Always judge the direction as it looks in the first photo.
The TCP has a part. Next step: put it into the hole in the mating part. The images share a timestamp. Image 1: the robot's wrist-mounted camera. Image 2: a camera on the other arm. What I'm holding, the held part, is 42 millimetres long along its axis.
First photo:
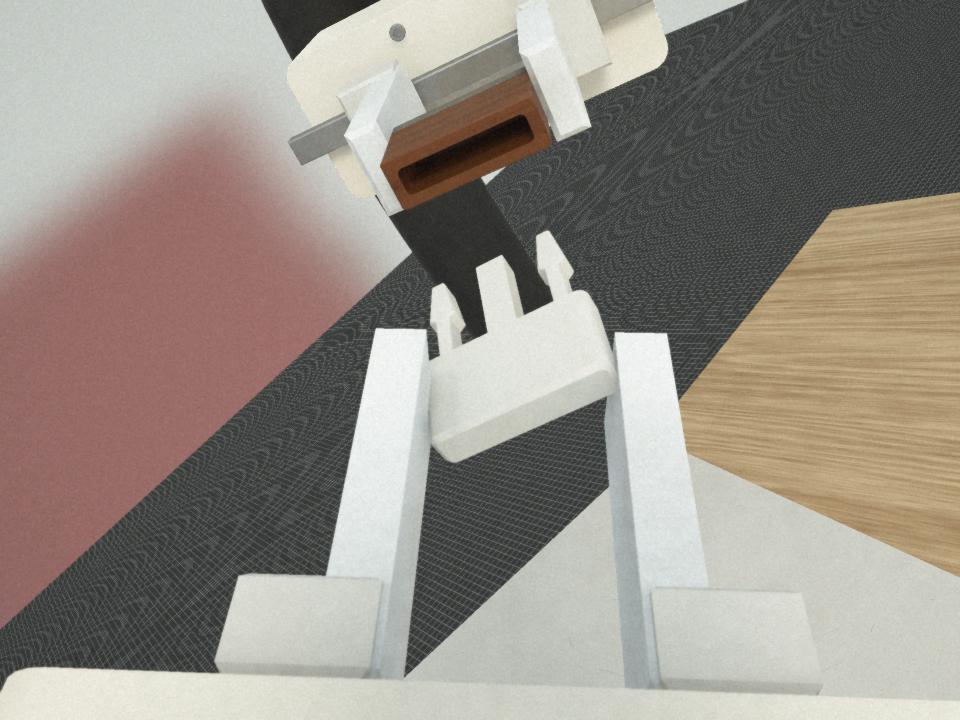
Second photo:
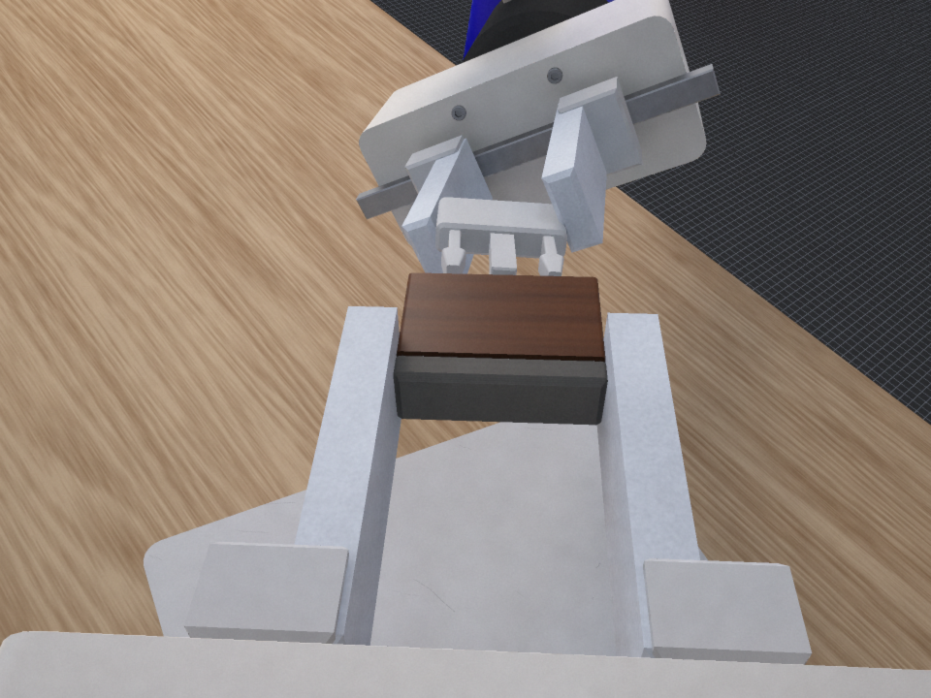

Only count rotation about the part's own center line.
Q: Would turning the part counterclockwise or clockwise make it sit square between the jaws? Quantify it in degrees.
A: 27° clockwise
